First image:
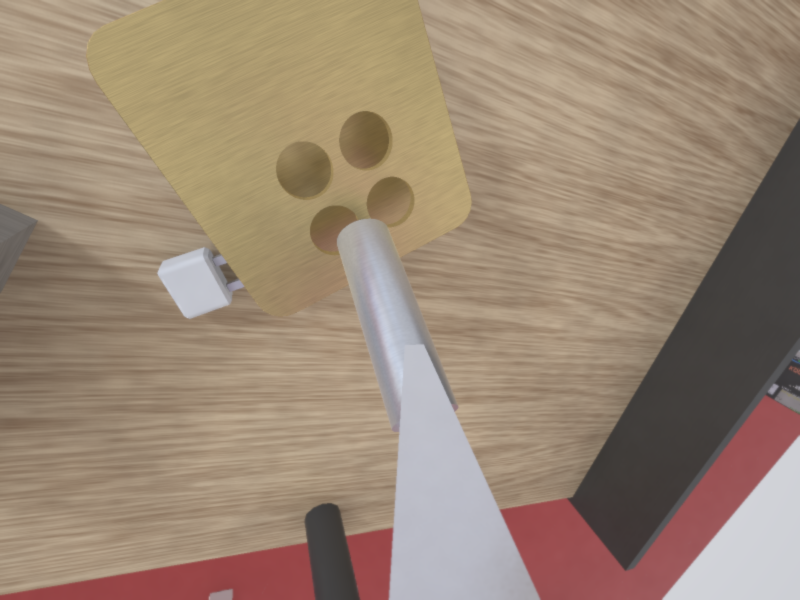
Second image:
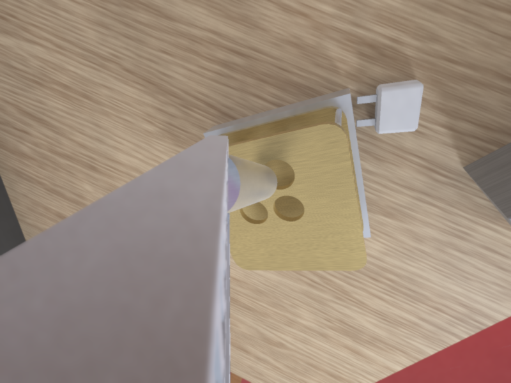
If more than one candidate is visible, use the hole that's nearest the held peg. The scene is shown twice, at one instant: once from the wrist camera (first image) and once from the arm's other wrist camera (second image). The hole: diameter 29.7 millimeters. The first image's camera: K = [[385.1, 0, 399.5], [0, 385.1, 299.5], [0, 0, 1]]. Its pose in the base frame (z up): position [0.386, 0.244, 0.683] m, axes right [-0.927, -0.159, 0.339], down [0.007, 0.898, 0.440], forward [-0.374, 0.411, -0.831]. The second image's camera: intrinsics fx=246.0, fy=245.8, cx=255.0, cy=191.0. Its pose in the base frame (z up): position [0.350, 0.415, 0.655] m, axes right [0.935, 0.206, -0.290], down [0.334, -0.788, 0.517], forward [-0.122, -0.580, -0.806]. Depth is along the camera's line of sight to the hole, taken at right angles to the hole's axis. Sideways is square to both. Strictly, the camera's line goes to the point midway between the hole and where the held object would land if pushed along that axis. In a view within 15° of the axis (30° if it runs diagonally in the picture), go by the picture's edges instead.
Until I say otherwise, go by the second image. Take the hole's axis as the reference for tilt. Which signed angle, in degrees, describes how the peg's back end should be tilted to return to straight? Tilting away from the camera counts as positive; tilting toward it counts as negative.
+28°
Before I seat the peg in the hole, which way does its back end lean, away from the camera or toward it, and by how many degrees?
Toward the camera, by 28 degrees.
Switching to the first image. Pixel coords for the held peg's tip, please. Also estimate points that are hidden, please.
[363, 238]
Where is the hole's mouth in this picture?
[335, 231]
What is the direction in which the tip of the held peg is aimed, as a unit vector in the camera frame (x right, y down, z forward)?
[-0.30, -0.82, 0.49]
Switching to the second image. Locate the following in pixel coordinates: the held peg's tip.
[259, 182]
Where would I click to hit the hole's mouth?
[278, 175]
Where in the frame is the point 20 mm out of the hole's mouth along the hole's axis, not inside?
[272, 186]
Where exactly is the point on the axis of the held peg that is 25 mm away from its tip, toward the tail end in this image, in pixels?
[252, 182]
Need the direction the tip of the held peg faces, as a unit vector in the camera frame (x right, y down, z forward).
[0.24, -0.04, 0.97]
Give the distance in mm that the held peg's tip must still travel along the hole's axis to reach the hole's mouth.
17.9 mm
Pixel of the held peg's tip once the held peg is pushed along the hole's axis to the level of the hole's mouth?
[265, 172]
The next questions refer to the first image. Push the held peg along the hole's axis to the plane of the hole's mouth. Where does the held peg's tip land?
[355, 229]
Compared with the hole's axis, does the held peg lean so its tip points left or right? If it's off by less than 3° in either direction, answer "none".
none
